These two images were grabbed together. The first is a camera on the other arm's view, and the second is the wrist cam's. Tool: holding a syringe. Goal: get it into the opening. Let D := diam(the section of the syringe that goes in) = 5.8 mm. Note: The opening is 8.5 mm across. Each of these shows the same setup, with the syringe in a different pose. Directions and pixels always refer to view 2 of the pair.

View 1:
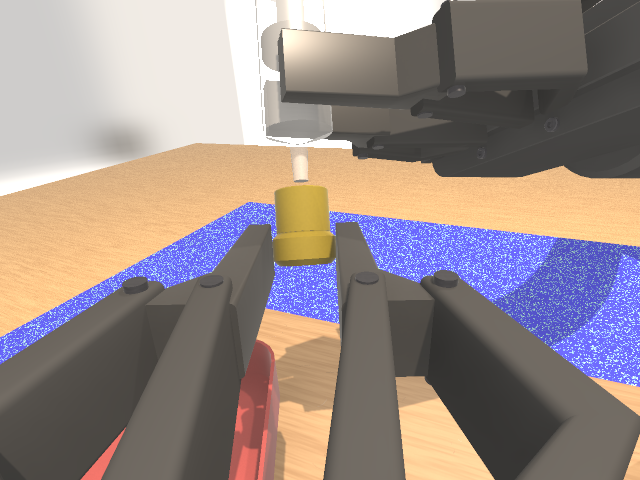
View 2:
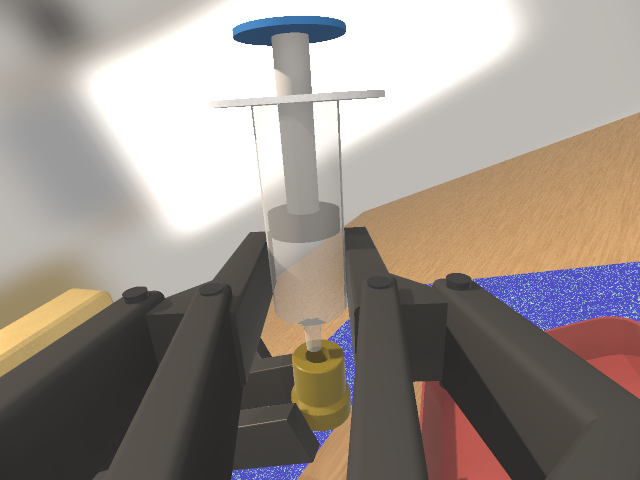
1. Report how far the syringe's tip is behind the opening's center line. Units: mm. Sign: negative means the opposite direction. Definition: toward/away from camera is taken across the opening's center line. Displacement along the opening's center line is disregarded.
0
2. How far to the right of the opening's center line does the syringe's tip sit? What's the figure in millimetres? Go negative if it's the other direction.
-1

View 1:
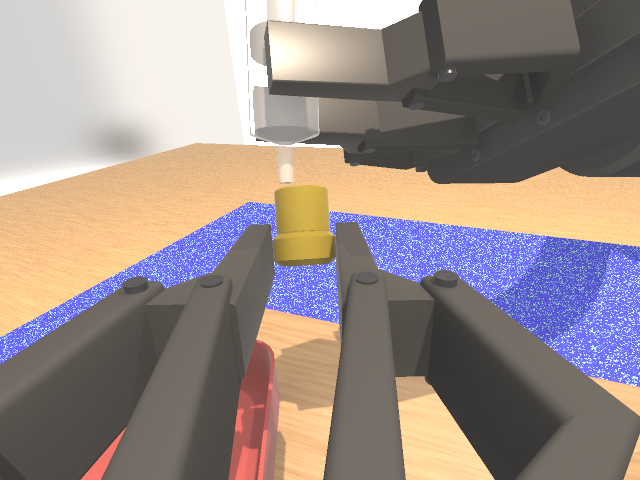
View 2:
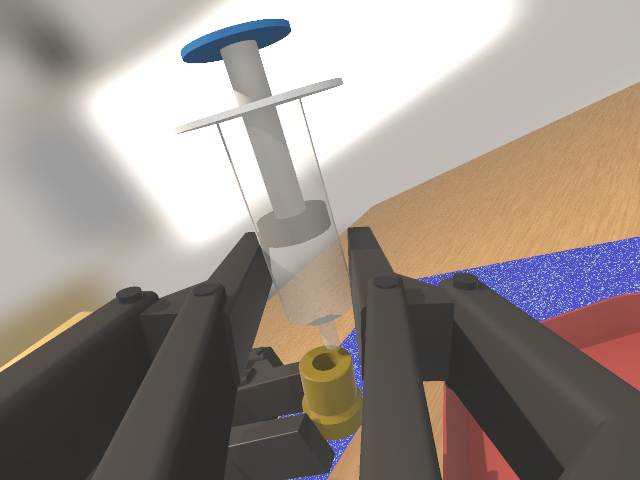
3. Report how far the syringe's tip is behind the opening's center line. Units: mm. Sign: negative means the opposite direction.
4
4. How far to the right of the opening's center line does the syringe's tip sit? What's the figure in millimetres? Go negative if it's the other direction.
3

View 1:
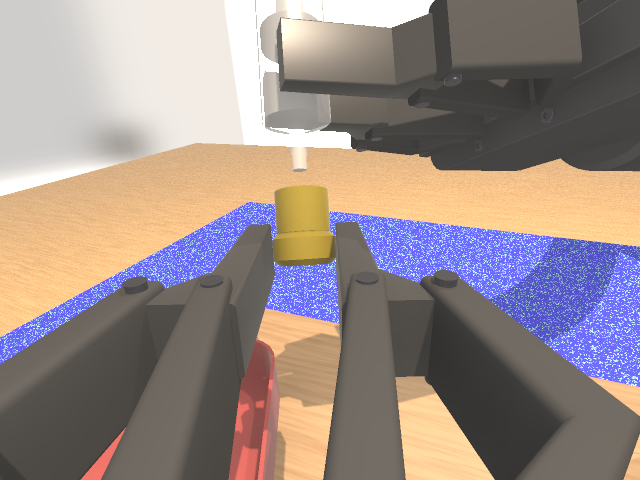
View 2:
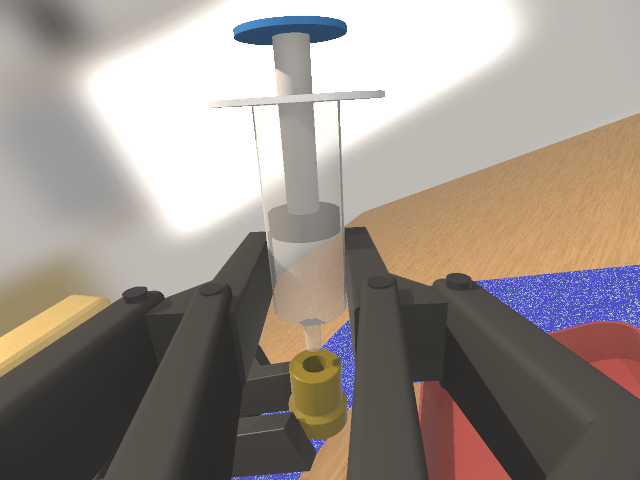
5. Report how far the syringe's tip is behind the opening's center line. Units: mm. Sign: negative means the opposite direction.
0
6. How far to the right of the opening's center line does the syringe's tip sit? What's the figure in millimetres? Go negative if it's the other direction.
0

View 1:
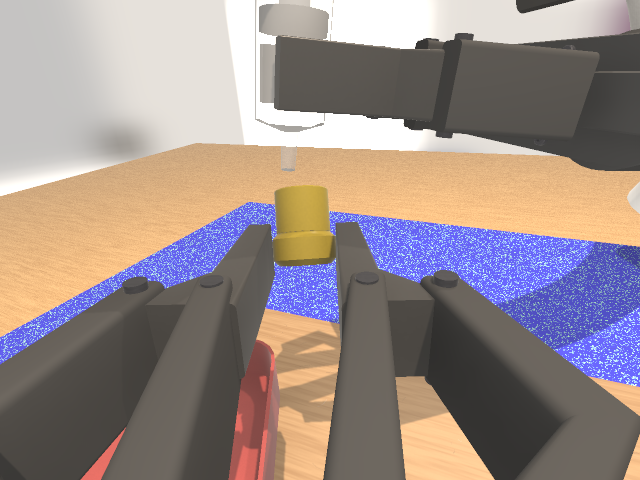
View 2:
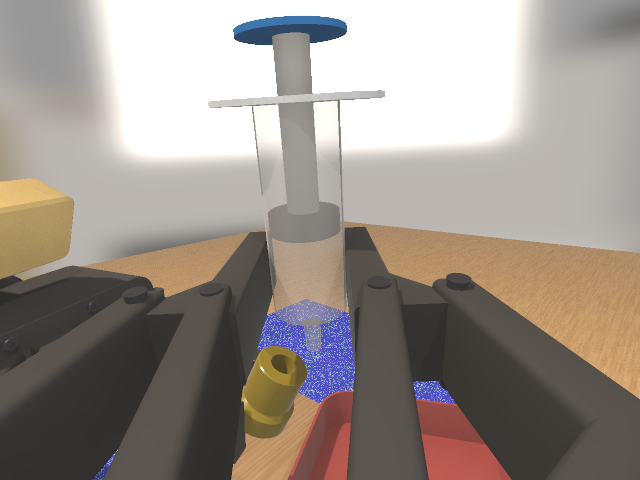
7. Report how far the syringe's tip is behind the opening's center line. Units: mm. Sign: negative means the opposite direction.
4
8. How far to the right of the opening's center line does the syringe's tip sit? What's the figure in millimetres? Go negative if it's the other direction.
6

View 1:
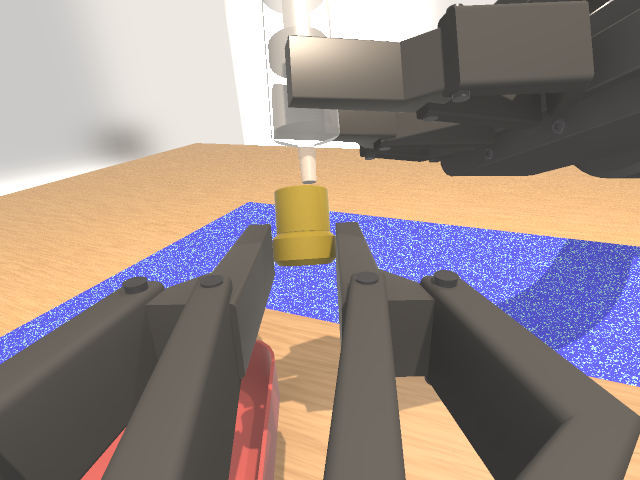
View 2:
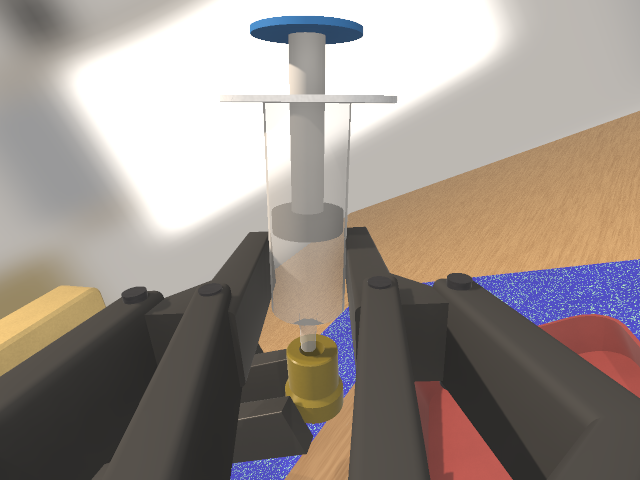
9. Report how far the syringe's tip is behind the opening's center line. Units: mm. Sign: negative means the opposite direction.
-3
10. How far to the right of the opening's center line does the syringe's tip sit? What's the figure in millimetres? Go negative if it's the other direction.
-1
